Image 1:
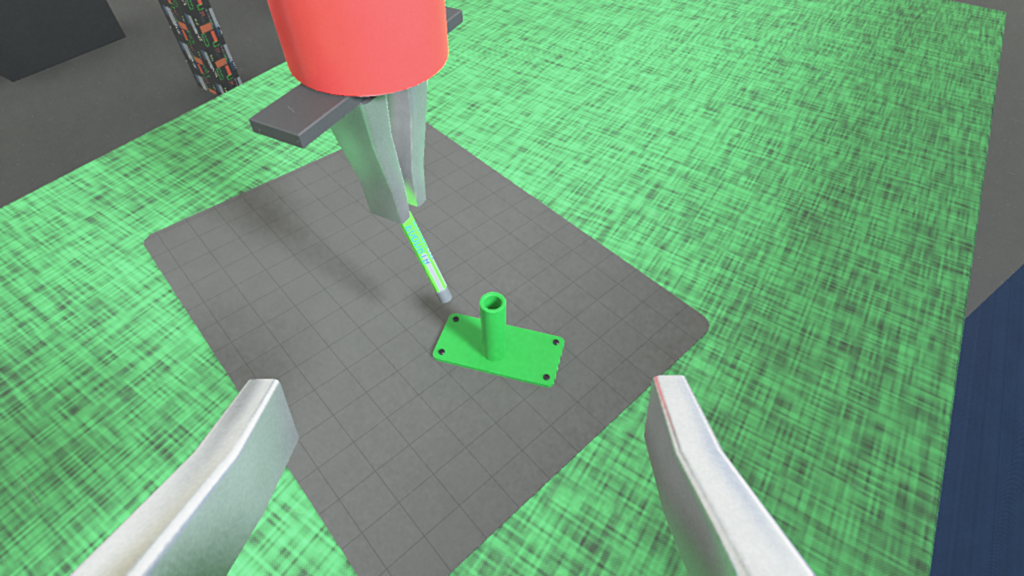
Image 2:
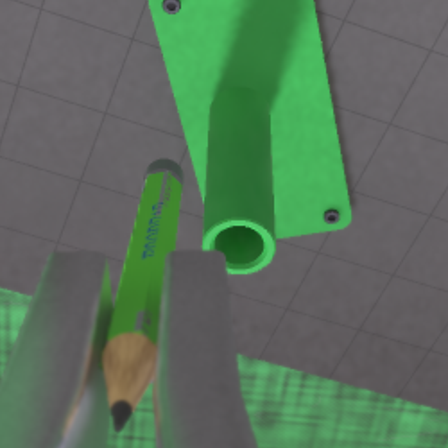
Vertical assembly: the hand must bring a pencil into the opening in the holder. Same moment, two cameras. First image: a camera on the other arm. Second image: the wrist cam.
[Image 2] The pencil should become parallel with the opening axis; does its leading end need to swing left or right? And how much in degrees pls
0 deg
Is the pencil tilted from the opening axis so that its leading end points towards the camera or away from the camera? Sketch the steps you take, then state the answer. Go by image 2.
If it were straight, the pencil would be seen about 37° from end-on
It's seen about 16° from end-on
Its tail end leans 37 - 16 = 21° towards the camera, so its leading end points away from the camera
Final answer: away
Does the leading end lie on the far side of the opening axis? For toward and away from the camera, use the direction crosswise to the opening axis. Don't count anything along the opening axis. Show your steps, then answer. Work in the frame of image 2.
Image 2: leading end at (164, 176), opening at (238, 247)
Image 1: leading end at (446, 299), opening at (492, 301)
Let g be the gap along the axis, d the offset away from image 2's camera, and s the offset to the right in image 2
s ≈ -16.0 mm
In image 2 it looks -13.8 mm out along the axis: 0.65 g + 0.76 d + 0.04 s = -13.8
In image 1 it looks 2.2 mm out along the axis: 0.63 g - 0.43 d + 0.65 s = 2.2
Solving: g = 5.2 mm, d = -21.7 mm
Final answer: no
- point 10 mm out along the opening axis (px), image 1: (492, 290)
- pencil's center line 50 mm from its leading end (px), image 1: (411, 230)
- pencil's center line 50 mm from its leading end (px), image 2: (147, 268)
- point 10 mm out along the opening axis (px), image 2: (238, 280)
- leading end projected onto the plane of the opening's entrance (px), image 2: (166, 161)
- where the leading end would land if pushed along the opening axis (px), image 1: (447, 305)
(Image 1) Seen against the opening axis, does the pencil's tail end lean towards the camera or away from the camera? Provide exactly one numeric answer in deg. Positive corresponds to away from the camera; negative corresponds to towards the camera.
+13
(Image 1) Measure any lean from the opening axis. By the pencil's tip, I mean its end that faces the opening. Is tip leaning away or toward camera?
toward
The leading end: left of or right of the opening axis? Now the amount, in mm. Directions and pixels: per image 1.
left, 26.9 mm
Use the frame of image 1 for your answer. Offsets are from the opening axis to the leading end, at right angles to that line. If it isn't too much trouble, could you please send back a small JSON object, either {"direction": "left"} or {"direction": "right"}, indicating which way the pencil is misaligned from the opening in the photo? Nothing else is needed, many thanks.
{"direction": "left"}
